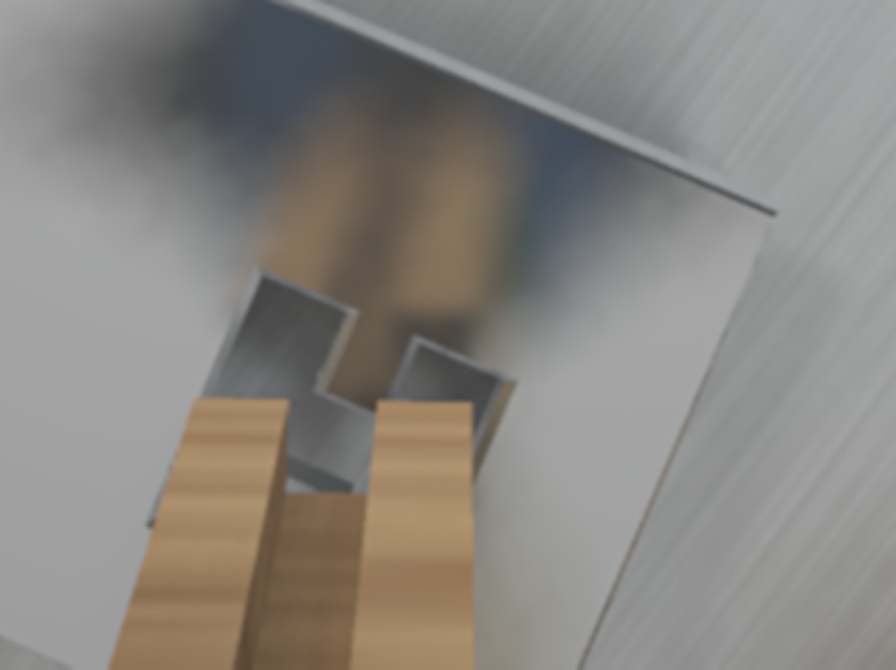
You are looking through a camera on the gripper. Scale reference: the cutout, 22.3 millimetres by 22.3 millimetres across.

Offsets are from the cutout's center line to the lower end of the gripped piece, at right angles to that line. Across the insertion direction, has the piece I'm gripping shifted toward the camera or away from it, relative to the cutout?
It has shifted away from the camera.
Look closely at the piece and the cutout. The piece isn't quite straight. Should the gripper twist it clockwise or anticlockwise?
clockwise
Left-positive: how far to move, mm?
1.3 mm
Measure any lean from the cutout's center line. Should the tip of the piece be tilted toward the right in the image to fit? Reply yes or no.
yes
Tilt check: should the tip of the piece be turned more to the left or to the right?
right
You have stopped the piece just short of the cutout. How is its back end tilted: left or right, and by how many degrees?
Right, 2°
